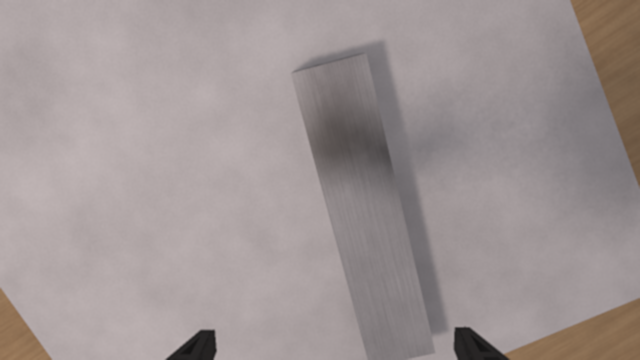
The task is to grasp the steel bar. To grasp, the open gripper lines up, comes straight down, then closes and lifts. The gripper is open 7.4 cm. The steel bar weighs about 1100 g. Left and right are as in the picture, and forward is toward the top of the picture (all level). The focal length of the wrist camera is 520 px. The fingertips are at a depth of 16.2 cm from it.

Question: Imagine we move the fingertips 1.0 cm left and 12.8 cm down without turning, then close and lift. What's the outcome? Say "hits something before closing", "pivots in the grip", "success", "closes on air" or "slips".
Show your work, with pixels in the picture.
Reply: Open fingertips: (248, 210) and (382, 208)
Their height above the table: 0.9 cm
Way in: a finger hits the steel bar at (387, 210).
Answer: hits something before closing

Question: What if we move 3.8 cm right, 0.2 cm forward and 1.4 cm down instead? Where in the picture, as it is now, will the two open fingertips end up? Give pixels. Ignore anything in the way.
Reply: (337, 314) and (559, 311)

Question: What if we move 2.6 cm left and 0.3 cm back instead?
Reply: (134, 346) and (369, 344)

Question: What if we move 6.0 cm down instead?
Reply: (246, 262) and (421, 259)

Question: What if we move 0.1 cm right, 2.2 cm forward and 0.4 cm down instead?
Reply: (219, 270) and (459, 267)

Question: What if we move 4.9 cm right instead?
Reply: (371, 342) and (612, 340)

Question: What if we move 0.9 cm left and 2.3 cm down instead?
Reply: (205, 303) and (413, 301)
